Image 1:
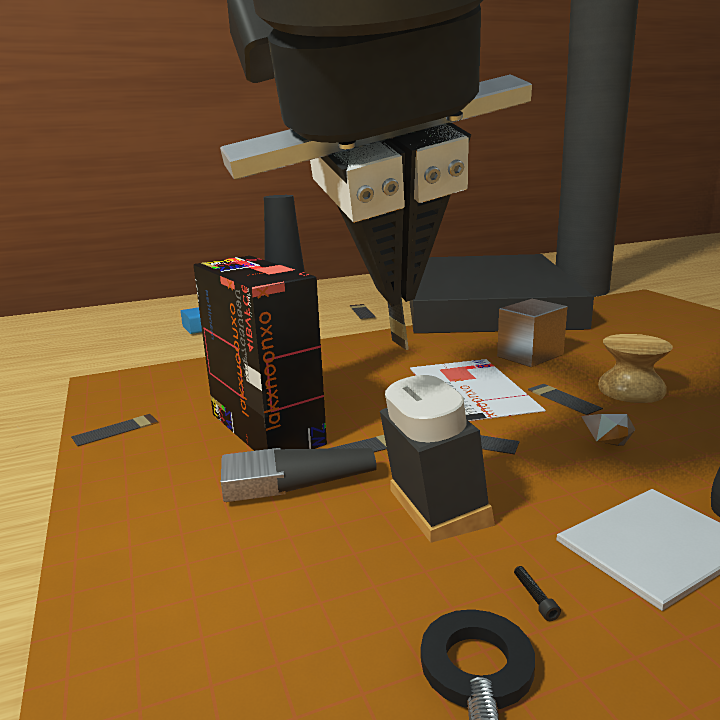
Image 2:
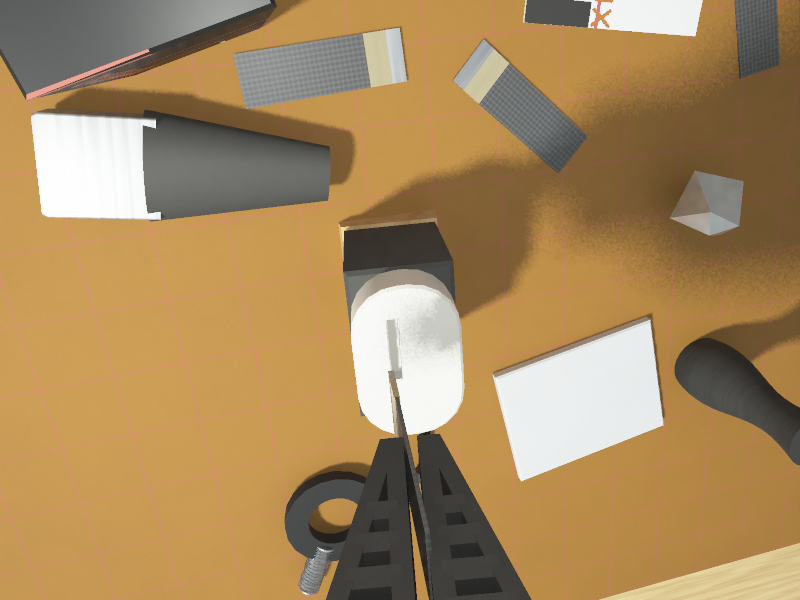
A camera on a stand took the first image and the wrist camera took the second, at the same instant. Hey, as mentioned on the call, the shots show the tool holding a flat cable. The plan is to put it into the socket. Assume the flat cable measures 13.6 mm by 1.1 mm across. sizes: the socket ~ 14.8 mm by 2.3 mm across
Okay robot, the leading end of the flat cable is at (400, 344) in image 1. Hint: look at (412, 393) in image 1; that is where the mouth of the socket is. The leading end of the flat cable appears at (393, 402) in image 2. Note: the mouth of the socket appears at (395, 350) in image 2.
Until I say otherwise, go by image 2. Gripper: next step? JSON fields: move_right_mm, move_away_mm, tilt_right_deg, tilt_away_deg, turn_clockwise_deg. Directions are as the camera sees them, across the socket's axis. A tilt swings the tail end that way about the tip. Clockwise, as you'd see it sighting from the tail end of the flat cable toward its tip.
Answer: {"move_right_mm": 1.7, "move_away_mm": 0.0, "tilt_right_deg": -3, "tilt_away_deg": 1, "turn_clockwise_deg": 0}
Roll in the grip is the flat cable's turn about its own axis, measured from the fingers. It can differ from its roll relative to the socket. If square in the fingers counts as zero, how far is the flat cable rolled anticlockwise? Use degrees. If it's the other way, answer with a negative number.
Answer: 0
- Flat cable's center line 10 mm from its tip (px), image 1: (396, 320)
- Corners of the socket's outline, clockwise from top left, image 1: (401, 387), (407, 385), (422, 399), (417, 400)
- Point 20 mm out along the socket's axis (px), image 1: (404, 346)
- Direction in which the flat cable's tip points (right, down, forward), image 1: [0.14, 0.92, 0.36]
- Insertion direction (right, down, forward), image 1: [0.18, 0.90, 0.39]
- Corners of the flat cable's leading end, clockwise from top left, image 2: (387, 370), (393, 370), (399, 432), (394, 433)
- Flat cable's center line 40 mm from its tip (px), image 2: (426, 554)
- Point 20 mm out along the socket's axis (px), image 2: (402, 397)
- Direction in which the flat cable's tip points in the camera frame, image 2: [-0.12, -0.34, 0.93]
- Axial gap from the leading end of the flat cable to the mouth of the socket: 21.4 mm
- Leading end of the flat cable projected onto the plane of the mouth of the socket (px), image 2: (387, 351)
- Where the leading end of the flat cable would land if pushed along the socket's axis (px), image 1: (408, 394)
